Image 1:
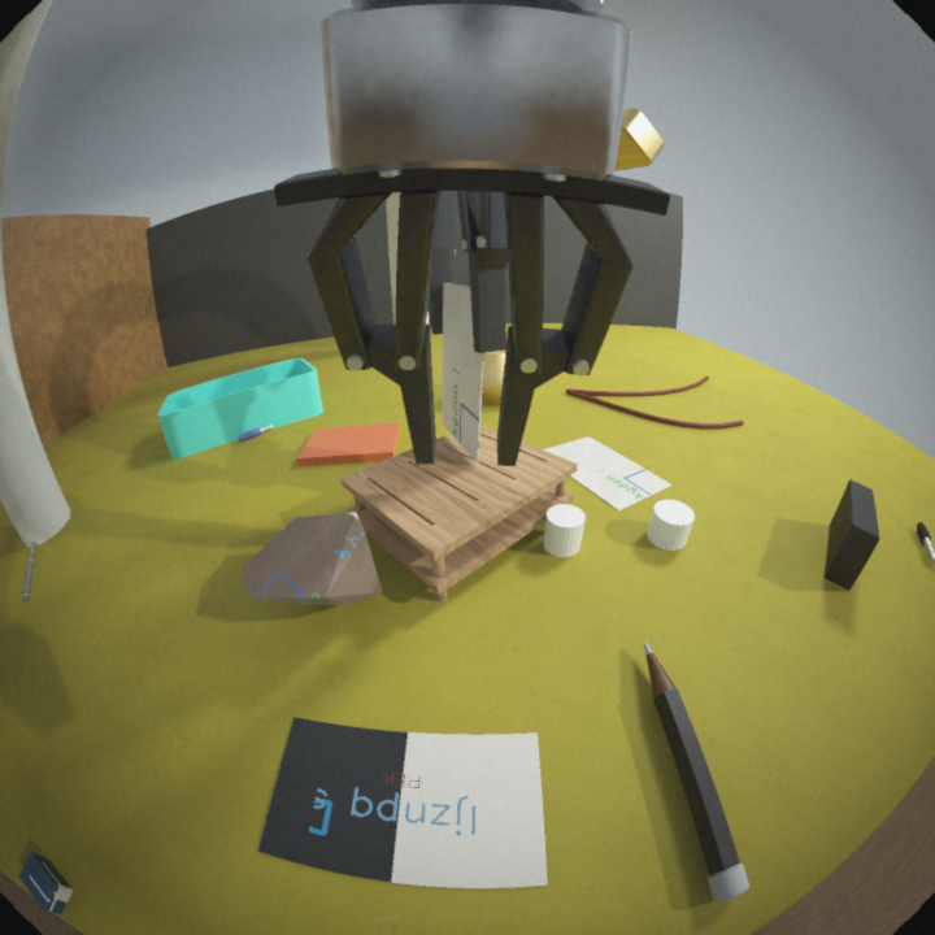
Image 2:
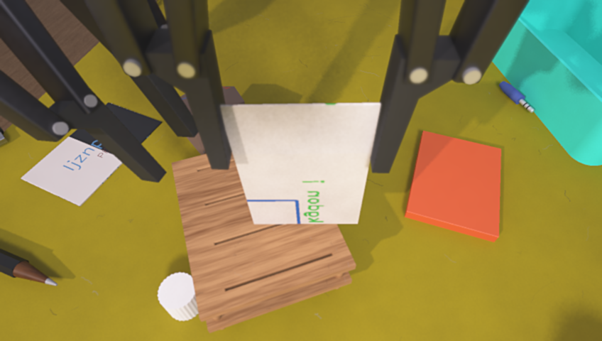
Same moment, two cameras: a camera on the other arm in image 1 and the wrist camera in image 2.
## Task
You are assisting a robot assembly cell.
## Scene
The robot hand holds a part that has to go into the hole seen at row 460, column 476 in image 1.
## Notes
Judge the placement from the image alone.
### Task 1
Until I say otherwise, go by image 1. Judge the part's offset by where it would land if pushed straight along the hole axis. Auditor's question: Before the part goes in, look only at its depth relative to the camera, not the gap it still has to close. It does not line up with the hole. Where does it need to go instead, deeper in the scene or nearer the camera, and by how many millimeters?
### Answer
Nearer the camera, 18.7 mm
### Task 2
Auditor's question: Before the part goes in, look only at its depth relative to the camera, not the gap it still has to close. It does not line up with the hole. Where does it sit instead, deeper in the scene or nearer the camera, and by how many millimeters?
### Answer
Deeper in the scene, 18.7 mm
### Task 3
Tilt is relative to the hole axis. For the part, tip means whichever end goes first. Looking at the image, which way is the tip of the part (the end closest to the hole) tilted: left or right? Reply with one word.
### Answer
left
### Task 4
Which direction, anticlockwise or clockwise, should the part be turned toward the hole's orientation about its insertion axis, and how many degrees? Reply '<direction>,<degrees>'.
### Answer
anticlockwise,20
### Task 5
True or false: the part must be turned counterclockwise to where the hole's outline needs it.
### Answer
True
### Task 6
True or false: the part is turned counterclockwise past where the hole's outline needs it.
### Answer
False
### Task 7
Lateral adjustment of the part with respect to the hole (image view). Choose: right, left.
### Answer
Right
